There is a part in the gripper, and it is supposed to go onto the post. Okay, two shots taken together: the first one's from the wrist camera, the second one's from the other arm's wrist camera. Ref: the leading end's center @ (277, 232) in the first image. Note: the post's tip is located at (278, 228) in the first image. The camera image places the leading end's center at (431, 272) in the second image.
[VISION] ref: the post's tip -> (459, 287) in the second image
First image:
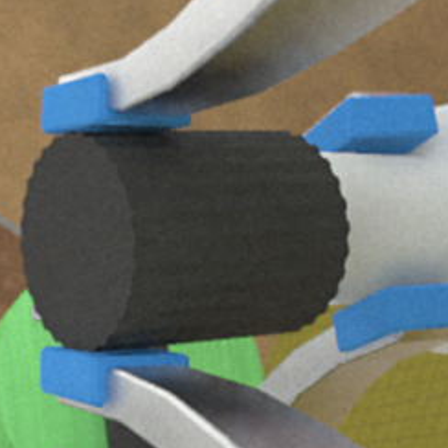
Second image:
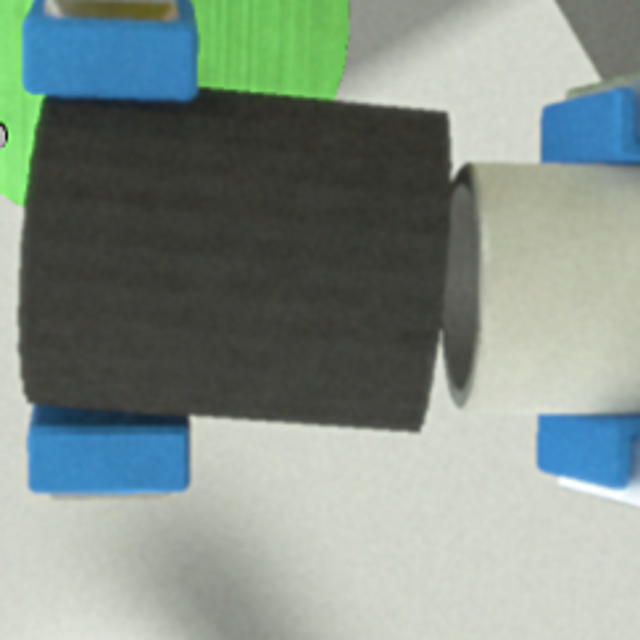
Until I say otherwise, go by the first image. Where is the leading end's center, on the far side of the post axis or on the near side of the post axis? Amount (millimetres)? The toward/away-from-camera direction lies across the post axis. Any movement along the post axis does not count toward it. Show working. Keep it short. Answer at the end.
The first image: leading end at (277, 232), post at (278, 228)
The second image: leading end at (431, 272), post at (459, 287)
Let g be the gap along the axis, d the offset away from the first image's camera, and s the offset downward in the first image
s ≈ 0.5 mm
In the first image it looks 0.2 mm out along the axis: 0.82 g + 0.57 d = 0.2
In the second image it looks 2.3 mm out along the axis: 0.98 g - 0.17 d - 0.05 s = 2.3
Solving: g = 1.9 mm, d = -2.5 mm
=> 2.5 mm to the near side
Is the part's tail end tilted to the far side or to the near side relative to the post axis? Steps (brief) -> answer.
Leading end at (277, 232)
30 mm back along its center line: (73, 243)
If it were straight, that would be at (62, 230)
The difference has a component of 10.2 px to the near side
At about 3.64 px/mm, that's 10.2 / 3.64 = 2.8 mm
Its tail end leans asin(2.8 / 30) = 5° that way, so its leading end points to the far side
=> Near side
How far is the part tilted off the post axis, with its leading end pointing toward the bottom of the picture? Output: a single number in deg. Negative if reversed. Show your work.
Leading end at (277, 232)
30 mm back along its center line: (73, 243)
If it were straight, that would be at (62, 230)
The difference has a component of 12.0 px toward the bottom of the picture
At about 8.57 px/mm, that's 12.0 / 8.57 = 1.4 mm
Its tail end leans asin(1.4 / 30) = 3° that way, so its leading end points toward the top of the picture
=> -3
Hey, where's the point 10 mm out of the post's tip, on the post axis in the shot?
(211, 228)
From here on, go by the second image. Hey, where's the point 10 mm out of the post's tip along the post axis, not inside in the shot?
(333, 286)
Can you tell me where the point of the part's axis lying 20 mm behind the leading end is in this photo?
(177, 250)
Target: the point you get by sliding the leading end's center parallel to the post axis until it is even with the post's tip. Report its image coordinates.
(455, 272)
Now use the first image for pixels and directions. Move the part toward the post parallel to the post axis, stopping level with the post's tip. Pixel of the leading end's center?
(290, 232)
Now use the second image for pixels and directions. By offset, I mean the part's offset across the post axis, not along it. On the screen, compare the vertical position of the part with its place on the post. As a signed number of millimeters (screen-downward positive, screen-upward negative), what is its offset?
-1.2 mm
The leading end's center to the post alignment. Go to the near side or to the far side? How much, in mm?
2.2 mm to the near side
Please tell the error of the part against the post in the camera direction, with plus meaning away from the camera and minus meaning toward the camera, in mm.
+2.2 mm
